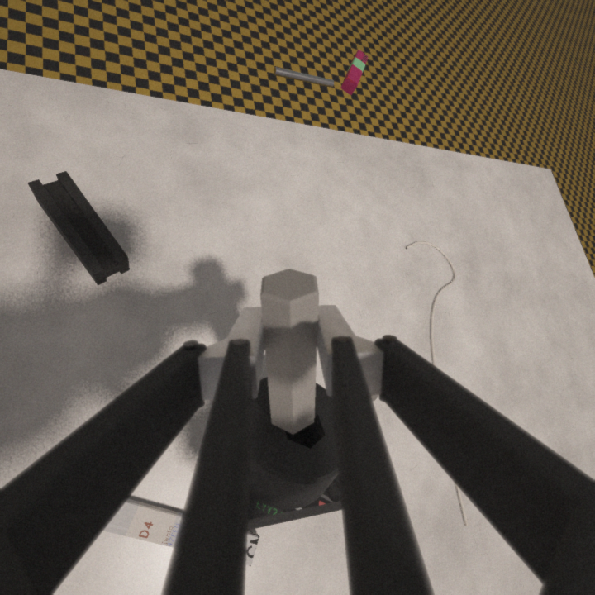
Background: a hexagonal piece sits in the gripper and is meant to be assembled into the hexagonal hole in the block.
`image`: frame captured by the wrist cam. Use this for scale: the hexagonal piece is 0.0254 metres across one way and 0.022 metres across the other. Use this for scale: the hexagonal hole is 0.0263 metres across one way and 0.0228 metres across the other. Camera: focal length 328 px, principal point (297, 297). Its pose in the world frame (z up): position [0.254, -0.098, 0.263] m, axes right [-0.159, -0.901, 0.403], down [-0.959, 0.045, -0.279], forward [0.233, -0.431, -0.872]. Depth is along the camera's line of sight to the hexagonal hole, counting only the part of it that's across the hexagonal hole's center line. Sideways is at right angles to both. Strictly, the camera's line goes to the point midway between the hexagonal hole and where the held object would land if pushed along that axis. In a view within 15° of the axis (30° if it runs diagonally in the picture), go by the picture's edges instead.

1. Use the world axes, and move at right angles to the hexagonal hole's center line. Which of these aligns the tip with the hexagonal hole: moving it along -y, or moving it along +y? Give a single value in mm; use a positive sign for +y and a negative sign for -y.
-7.8

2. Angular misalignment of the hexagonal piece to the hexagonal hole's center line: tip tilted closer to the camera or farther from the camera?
farther

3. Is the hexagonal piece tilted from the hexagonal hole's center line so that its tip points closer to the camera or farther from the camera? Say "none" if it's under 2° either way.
farther

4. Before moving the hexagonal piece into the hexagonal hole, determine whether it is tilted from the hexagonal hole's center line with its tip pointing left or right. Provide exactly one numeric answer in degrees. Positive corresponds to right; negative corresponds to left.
16

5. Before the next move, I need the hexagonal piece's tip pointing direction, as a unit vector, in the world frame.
[-0.64, -0.22, -0.74]

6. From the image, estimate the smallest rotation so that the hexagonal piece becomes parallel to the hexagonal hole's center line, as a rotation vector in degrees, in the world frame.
[14, -6, -10]

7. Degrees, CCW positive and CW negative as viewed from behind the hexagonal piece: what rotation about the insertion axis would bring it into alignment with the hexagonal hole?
14°

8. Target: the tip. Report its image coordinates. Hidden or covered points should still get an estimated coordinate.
(292, 413)

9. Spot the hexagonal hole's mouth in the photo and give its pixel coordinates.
(303, 425)

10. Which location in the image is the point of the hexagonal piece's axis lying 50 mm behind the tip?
(291, 346)

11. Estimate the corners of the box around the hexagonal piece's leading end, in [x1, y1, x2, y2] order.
[274, 397, 311, 431]

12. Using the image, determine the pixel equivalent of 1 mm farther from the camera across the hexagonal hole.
1.5

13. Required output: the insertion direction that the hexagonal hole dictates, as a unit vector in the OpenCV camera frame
[-0.30, 0.78, 0.55]

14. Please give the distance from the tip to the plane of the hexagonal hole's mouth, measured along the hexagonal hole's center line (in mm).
8.0 mm

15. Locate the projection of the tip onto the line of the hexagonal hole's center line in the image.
(307, 417)

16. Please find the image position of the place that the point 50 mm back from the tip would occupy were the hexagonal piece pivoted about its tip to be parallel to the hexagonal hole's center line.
(325, 349)

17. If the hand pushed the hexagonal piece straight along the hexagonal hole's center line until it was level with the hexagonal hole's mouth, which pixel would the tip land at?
(288, 422)
